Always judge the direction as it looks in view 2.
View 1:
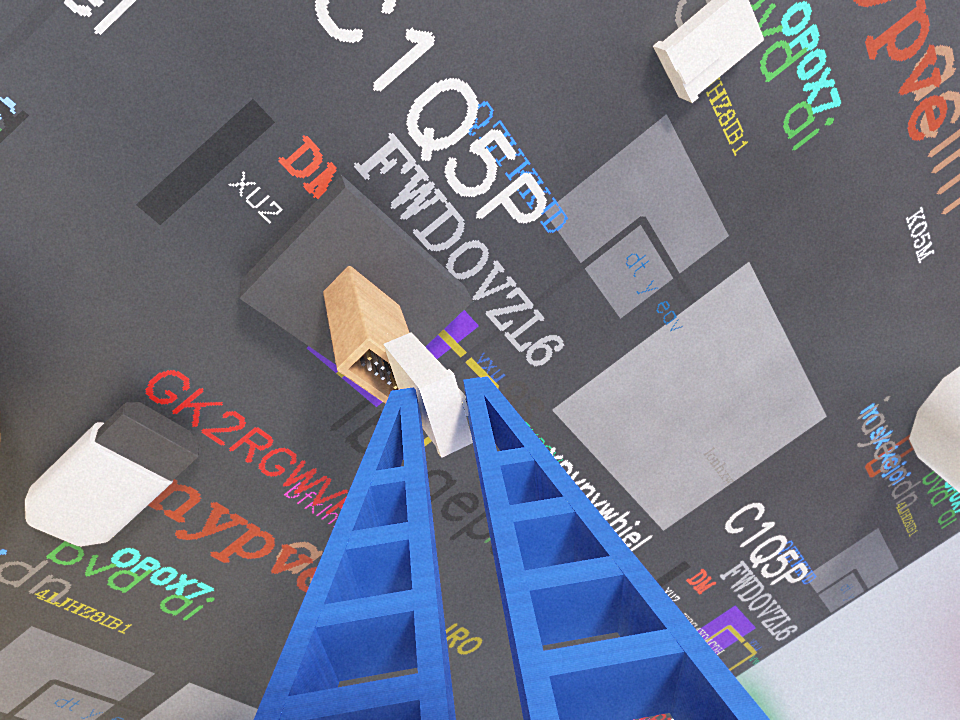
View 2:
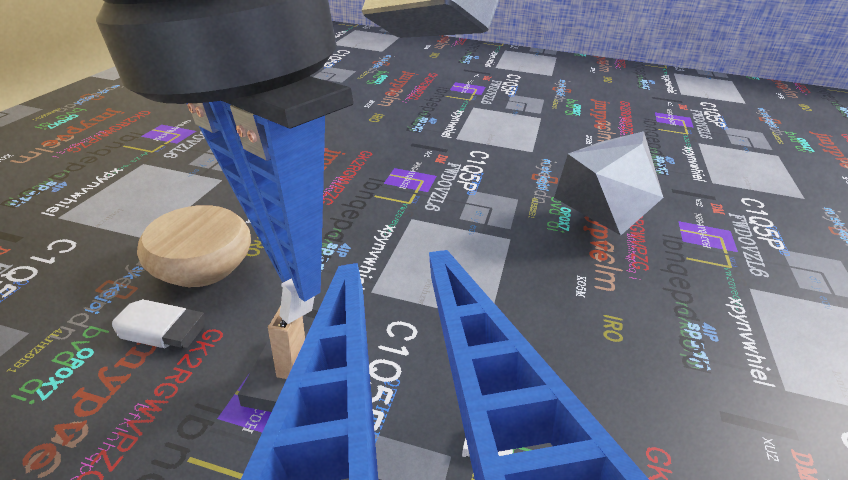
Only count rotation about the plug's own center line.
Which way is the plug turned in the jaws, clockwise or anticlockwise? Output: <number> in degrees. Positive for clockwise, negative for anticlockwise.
-7
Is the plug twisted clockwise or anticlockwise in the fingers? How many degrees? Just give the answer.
7° anticlockwise
